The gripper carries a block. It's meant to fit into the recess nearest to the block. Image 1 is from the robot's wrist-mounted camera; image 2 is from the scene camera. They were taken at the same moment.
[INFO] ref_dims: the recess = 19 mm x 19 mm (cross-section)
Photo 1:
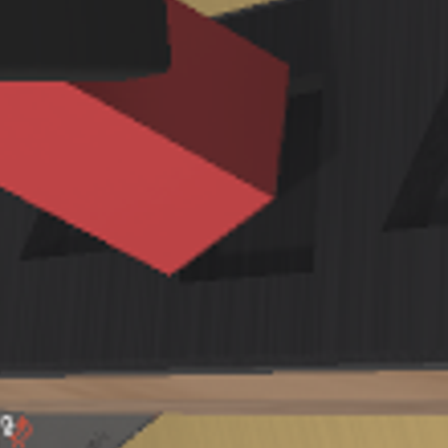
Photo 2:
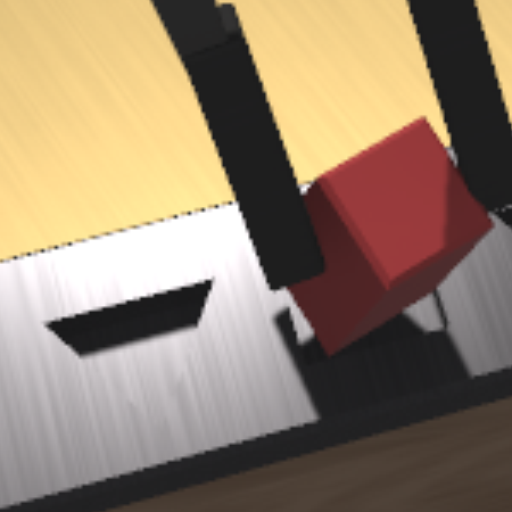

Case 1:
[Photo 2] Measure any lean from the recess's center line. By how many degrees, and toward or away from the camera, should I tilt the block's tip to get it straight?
16 degrees, toward the camera.
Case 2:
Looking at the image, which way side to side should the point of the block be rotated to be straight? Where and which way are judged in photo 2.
Right
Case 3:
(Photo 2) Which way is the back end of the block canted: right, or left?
It's canted right.
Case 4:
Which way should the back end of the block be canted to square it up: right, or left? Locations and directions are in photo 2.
It should be canted left.
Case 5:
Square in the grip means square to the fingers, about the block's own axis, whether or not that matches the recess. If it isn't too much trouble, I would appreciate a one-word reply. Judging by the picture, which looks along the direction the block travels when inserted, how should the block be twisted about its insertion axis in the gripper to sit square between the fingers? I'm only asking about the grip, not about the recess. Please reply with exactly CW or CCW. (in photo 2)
CW
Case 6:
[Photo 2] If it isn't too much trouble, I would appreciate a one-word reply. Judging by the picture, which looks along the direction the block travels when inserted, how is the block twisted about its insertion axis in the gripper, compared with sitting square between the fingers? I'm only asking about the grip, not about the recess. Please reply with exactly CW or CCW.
CCW
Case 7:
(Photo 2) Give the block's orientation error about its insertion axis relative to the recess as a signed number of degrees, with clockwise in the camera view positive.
-20°
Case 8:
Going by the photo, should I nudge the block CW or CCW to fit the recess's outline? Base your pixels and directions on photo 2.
Nudge it 20° CW.
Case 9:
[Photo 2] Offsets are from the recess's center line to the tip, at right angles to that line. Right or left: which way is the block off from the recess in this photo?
It's off to the left.
